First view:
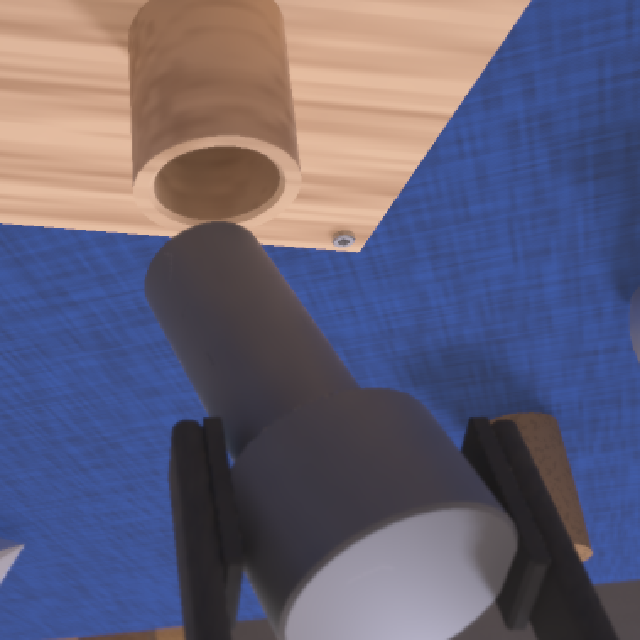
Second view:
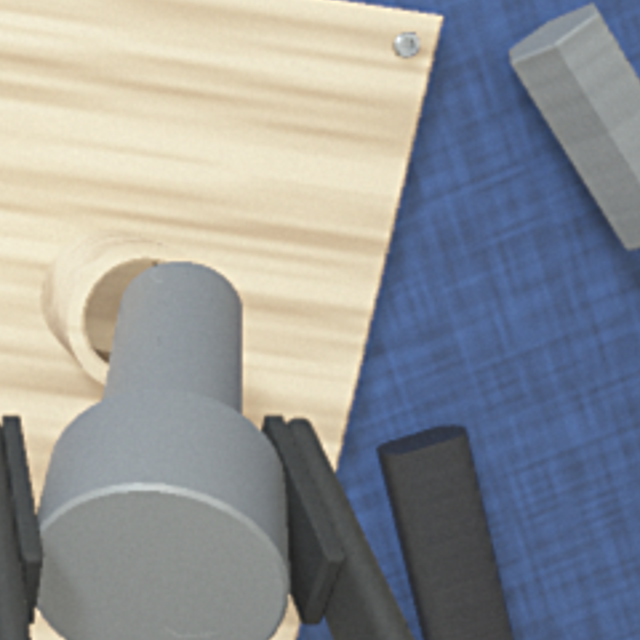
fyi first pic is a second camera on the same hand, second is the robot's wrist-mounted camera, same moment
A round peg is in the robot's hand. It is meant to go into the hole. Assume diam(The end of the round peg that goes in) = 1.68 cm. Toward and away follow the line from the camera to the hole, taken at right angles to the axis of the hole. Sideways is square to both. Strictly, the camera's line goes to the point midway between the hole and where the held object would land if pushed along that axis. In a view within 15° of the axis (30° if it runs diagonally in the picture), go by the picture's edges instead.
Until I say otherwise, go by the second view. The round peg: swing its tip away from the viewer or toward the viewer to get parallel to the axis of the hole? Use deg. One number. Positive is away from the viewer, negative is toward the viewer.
-3

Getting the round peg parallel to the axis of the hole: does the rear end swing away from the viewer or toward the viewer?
Away

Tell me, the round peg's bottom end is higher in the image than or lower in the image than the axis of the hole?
Higher

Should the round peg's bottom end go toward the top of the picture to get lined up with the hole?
No

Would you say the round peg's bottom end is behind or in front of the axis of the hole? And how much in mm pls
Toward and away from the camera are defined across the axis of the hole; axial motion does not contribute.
Behind, 1 mm

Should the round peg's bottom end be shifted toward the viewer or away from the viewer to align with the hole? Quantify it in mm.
Toward, 1 mm
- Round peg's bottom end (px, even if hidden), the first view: (200, 268)
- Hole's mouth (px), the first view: (216, 188)
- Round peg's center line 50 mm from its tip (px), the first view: (369, 544)
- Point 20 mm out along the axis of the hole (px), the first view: (225, 316)
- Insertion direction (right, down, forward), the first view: [0.00, -0.89, 0.45]
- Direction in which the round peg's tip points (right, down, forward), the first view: [-0.27, -0.64, 0.72]
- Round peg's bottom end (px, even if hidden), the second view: (180, 310)
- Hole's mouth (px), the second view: (143, 319)
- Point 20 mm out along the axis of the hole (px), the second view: (178, 343)
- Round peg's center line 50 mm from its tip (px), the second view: (157, 543)
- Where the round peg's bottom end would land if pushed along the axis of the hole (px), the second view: (161, 299)
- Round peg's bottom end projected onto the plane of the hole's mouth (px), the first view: (196, 201)
